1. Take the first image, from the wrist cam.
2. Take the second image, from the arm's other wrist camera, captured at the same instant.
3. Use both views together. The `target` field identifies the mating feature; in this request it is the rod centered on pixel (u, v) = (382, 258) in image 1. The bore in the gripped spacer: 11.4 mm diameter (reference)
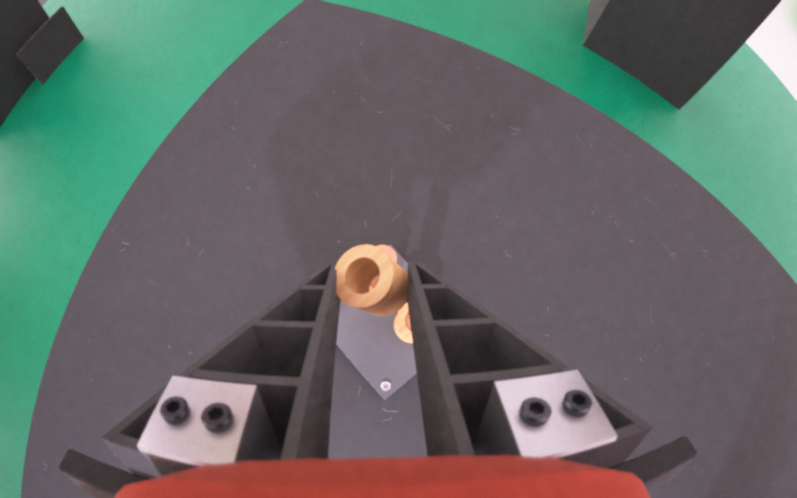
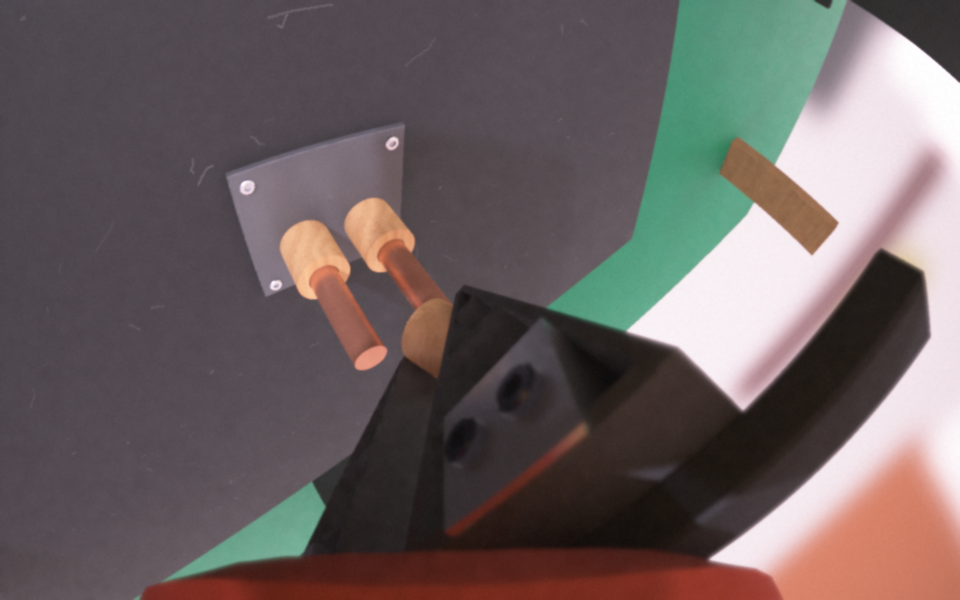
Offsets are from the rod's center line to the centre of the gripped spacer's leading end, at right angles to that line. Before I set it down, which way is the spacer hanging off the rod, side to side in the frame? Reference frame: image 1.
Right
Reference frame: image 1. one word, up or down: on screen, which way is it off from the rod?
down
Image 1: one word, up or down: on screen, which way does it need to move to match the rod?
up
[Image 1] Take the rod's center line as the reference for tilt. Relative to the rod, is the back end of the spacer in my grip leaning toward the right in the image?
No
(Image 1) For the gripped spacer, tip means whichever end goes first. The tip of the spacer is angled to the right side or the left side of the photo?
It is angled to the right side.
